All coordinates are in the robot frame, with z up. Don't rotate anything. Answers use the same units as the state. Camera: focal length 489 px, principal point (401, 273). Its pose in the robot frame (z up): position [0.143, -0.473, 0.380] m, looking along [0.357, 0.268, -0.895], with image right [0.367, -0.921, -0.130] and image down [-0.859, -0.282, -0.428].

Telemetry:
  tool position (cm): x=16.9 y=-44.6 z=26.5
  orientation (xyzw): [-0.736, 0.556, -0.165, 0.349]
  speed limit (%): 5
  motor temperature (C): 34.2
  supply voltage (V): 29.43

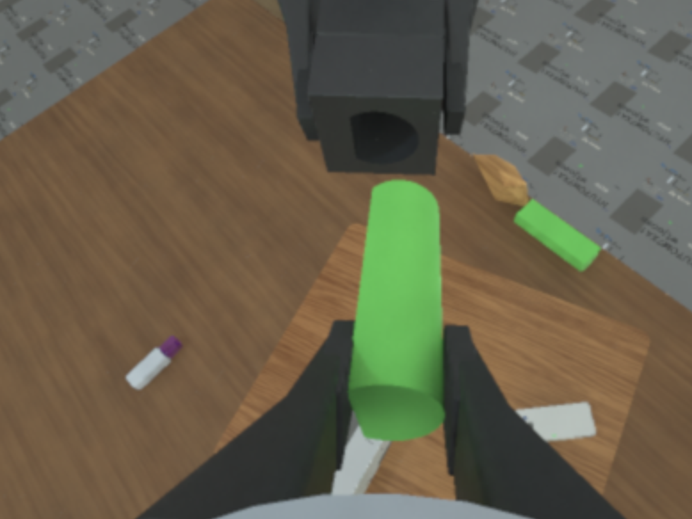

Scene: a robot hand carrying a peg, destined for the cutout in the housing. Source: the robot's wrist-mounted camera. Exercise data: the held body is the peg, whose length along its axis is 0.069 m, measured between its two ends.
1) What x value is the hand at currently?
16.9
